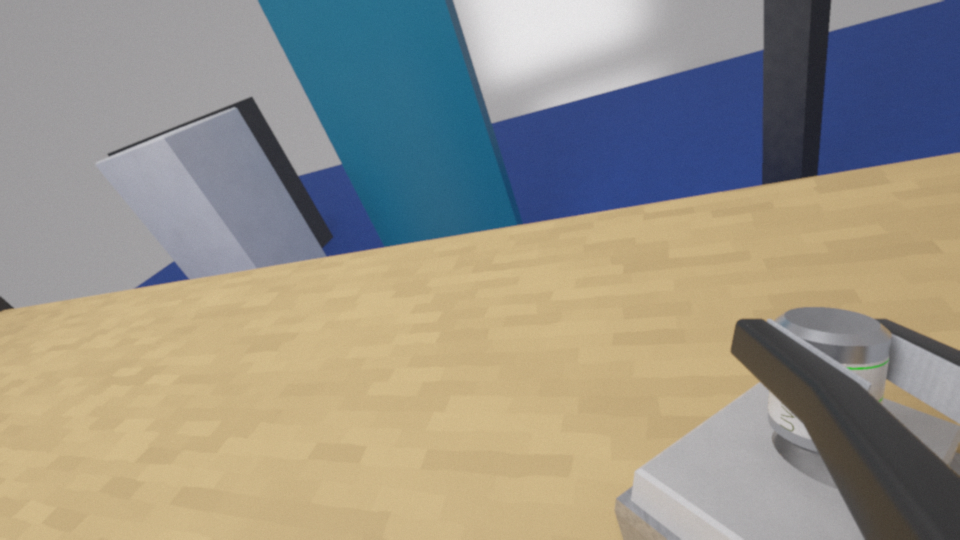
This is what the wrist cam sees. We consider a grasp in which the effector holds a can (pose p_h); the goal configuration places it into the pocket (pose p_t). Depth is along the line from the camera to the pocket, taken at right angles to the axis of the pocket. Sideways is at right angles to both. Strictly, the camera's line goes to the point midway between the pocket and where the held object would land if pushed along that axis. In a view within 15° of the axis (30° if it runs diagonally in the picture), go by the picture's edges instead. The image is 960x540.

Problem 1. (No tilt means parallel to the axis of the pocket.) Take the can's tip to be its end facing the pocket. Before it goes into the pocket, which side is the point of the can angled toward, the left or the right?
It's angled toward the right.

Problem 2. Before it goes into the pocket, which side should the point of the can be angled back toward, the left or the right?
It should be angled back toward the left.

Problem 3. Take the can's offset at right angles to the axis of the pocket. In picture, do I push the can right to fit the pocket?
Yes

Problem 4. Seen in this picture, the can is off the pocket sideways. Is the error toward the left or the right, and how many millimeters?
Toward the left, 3.7 mm

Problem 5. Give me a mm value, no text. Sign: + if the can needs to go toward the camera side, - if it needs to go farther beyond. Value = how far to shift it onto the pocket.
-4.0

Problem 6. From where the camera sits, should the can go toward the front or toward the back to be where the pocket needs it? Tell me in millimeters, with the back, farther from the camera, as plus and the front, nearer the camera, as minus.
+4.0 mm

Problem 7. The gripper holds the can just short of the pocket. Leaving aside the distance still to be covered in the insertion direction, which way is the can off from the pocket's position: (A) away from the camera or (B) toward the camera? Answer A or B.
B
